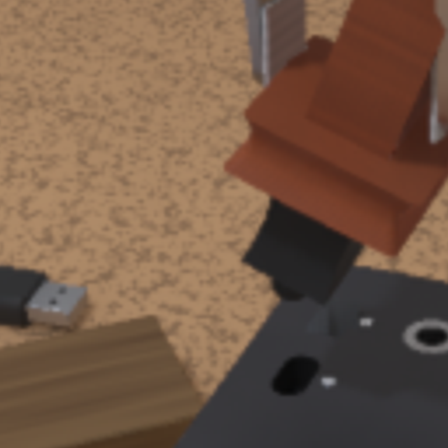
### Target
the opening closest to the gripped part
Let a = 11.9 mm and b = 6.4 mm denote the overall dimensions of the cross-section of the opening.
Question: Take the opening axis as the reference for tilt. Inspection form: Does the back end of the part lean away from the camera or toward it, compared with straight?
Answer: The back end leans 6° toward the camera.

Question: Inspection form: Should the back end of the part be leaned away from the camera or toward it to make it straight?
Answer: The back end should be leaned 6° away from the camera.

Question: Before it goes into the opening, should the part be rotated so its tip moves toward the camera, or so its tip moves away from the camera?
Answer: It should be rotated so its tip moves toward the camera.

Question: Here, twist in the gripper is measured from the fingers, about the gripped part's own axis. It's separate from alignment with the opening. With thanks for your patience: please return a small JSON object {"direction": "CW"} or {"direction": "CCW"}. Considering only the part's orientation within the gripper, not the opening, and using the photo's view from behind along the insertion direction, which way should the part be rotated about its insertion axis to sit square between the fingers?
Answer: {"direction": "CW"}

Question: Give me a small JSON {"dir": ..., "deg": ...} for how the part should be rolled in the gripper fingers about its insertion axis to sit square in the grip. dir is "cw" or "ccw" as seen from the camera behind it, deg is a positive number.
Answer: {"dir": "cw", "deg": 11}

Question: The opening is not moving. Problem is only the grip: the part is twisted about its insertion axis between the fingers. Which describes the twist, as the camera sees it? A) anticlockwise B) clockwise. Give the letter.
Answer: A

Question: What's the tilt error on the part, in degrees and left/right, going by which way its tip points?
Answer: 19° left
